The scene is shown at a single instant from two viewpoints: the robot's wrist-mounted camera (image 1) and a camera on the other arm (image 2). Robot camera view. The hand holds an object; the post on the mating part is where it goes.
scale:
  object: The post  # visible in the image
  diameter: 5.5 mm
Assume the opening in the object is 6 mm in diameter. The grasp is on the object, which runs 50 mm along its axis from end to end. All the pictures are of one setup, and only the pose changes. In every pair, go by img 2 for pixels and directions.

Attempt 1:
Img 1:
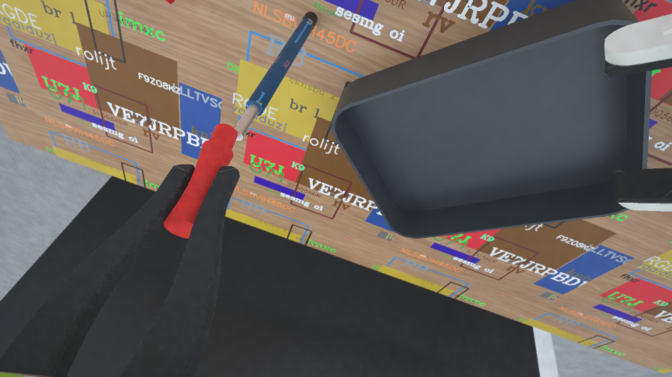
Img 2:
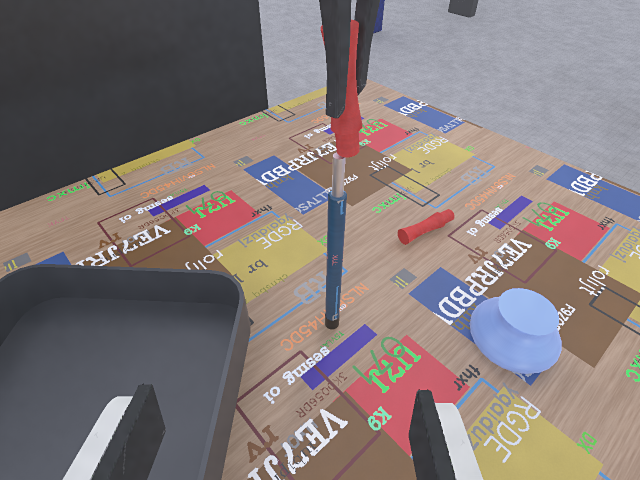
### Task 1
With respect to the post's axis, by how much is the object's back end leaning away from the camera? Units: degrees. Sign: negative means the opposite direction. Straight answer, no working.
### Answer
-3

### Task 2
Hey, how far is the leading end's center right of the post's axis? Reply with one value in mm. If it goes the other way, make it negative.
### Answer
3.7
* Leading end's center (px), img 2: (348, 151)
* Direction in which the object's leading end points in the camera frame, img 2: [0.11, 0.68, 0.72]

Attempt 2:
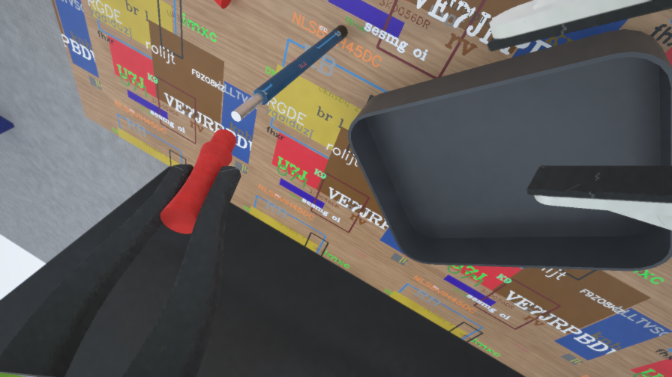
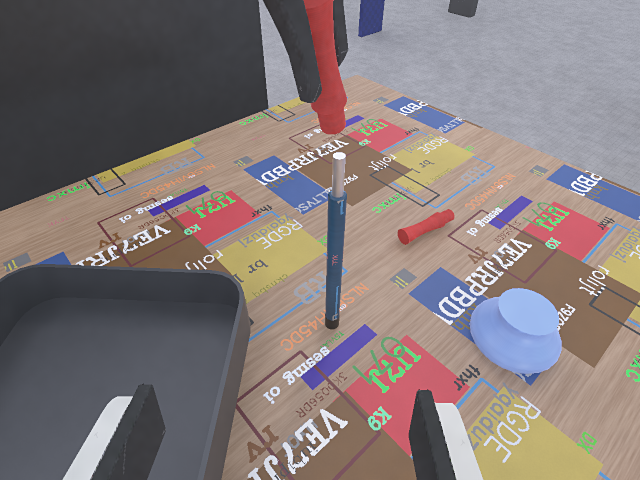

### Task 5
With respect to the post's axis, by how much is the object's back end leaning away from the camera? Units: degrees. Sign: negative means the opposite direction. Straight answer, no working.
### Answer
-18

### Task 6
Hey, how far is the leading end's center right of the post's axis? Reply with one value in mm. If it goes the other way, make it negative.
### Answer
-2.9
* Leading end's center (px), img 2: (333, 125)
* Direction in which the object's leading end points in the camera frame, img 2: [0.16, 0.47, 0.87]

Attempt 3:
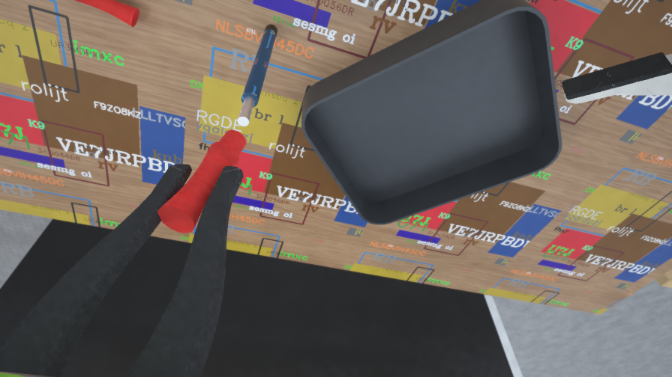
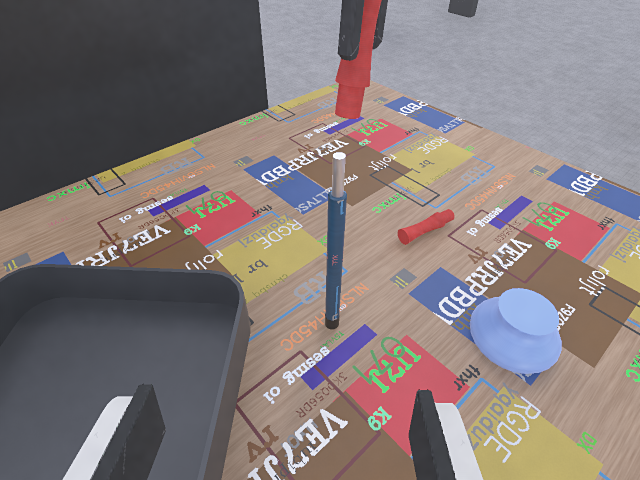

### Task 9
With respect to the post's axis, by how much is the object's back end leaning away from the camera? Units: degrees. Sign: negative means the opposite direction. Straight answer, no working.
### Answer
12

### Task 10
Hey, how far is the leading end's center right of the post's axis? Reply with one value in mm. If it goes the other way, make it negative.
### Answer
2.5
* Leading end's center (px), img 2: (347, 115)
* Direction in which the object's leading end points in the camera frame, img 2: [-0.12, 0.83, 0.55]
